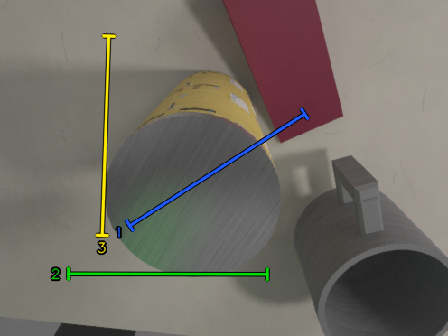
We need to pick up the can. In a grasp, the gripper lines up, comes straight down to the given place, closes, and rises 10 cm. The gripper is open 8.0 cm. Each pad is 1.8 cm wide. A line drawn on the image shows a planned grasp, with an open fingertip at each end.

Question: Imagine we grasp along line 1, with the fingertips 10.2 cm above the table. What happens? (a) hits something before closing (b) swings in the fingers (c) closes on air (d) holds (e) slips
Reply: d
